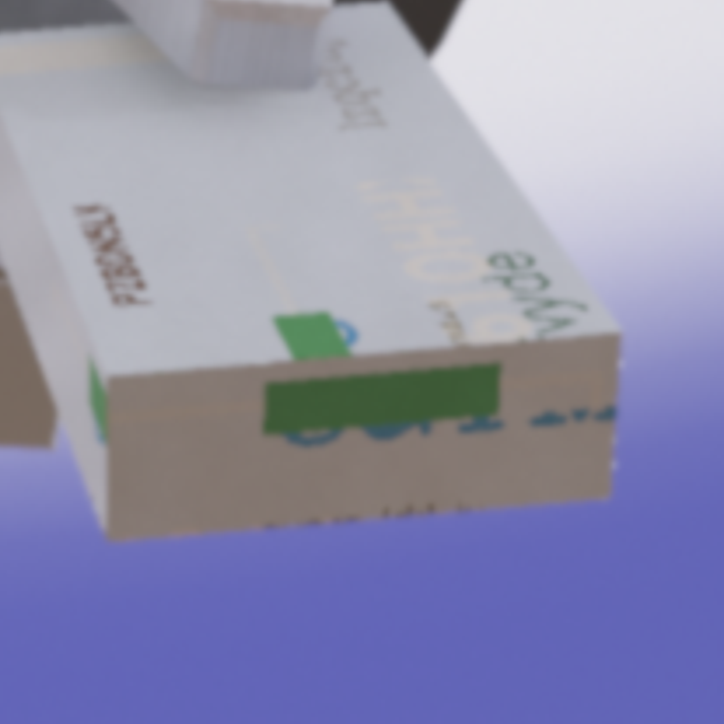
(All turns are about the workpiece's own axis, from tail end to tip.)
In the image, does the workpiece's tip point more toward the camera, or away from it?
Toward

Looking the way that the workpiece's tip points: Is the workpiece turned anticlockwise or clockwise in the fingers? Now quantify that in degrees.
Clockwise, 9.7°

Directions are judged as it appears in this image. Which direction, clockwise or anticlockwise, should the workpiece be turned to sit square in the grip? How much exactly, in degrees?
Clockwise, 9.7°
